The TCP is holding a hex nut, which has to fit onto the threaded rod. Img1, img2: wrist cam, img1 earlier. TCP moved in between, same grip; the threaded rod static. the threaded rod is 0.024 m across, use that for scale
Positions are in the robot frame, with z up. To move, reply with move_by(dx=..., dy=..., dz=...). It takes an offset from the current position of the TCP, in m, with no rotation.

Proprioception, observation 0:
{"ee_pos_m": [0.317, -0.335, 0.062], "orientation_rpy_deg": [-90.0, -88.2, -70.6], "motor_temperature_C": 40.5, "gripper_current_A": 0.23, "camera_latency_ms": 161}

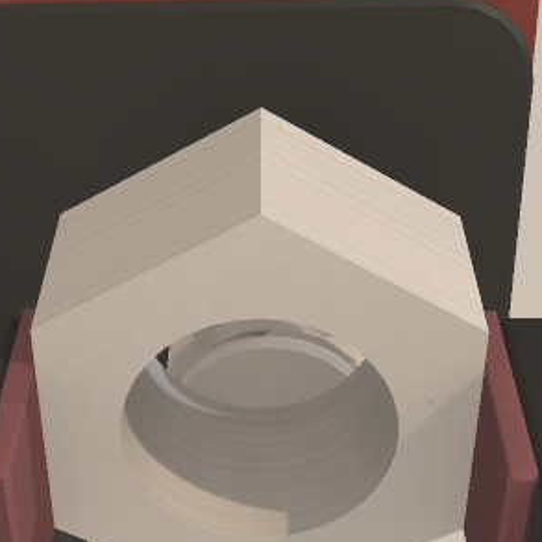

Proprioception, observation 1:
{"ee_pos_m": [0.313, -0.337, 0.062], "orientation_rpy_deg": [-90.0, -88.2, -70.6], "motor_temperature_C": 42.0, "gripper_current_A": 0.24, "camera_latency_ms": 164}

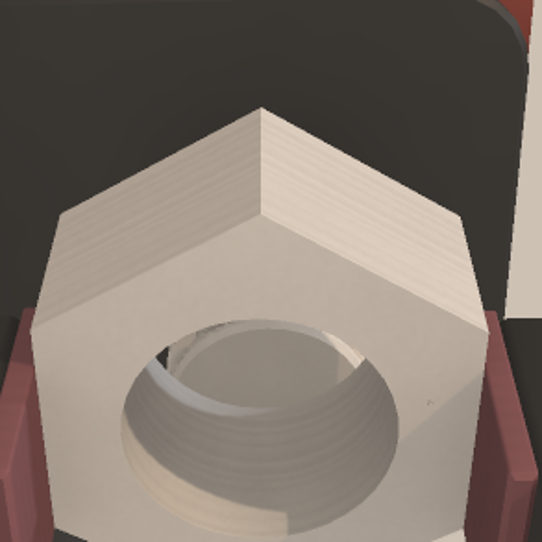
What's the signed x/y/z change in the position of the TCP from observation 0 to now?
[-0.004, -0.002, 0.000]
